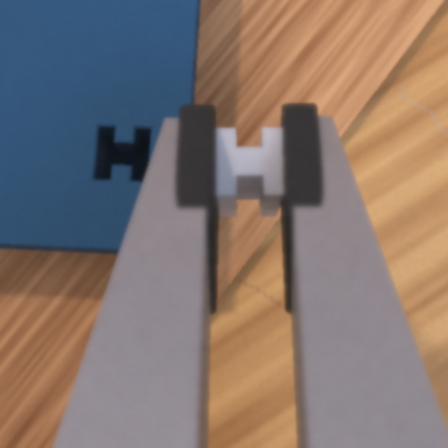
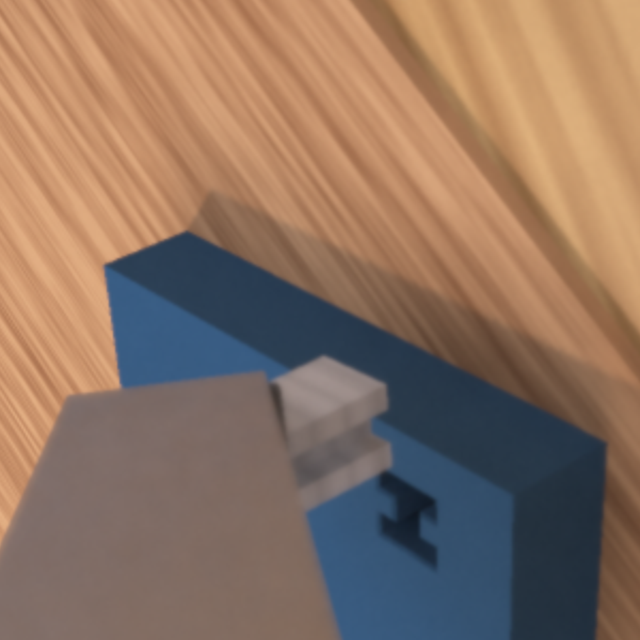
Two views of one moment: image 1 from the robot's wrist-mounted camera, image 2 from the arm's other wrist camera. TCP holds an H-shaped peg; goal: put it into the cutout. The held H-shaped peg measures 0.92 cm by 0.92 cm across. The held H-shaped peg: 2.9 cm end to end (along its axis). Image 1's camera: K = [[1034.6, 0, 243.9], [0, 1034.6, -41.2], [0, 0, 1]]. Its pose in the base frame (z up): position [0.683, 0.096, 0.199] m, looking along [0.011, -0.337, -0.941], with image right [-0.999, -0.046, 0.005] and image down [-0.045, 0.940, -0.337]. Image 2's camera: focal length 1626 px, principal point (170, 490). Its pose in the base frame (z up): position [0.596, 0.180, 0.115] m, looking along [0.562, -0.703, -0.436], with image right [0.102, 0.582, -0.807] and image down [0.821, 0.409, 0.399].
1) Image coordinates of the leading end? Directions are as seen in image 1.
(247, 187)
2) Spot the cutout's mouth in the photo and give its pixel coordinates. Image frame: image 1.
(122, 153)
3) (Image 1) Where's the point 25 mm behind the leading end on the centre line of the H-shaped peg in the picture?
(249, 165)
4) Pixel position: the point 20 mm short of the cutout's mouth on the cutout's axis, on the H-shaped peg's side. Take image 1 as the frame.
(109, 133)
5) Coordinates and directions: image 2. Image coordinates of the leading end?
(357, 410)
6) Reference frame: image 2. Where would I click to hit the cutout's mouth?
(405, 518)
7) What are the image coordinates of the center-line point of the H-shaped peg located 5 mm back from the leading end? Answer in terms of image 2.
(319, 430)
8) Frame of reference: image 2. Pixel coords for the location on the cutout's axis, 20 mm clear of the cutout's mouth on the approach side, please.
(268, 593)
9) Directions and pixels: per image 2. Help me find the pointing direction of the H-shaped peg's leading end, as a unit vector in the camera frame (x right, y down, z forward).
[0.81, -0.40, 0.44]
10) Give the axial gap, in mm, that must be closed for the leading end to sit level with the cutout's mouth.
11.8 mm
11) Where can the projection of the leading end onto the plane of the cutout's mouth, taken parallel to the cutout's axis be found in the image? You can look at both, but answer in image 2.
(444, 367)
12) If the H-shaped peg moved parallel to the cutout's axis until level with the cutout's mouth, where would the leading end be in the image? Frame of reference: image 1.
(247, 196)
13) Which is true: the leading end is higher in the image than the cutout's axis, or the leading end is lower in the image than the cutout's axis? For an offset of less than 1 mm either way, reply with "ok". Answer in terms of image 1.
Lower
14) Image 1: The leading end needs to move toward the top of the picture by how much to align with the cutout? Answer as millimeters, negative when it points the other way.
7.5
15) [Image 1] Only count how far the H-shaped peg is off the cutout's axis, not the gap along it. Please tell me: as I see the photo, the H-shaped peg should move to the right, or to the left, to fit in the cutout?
To the left
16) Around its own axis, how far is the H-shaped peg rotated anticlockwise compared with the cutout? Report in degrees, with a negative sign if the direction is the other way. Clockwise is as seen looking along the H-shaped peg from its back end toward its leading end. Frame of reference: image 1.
3
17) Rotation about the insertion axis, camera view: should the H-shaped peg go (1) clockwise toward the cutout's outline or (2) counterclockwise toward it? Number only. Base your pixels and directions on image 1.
1
